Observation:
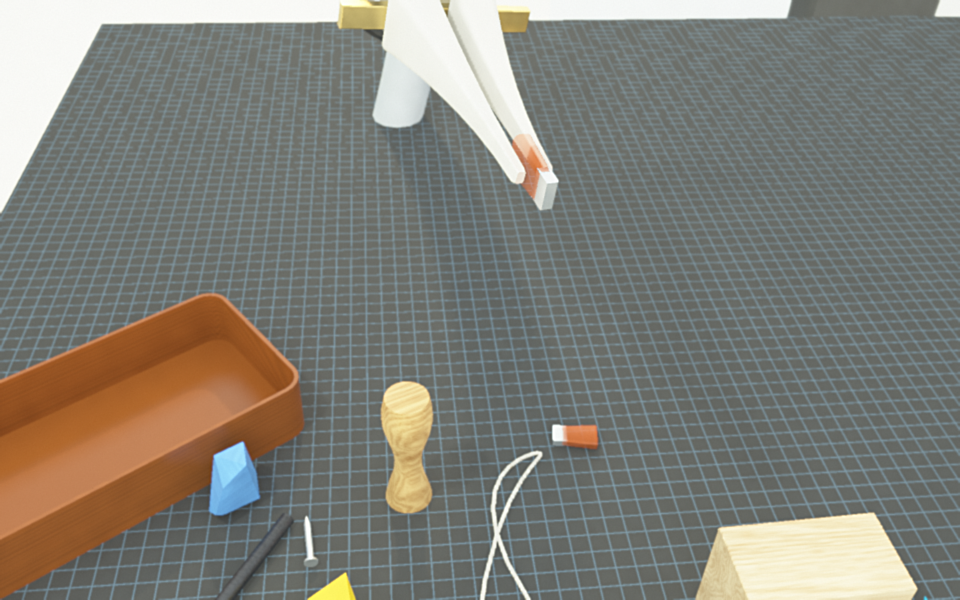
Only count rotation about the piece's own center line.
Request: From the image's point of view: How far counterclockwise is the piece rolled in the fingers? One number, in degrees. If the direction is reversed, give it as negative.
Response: 4.0
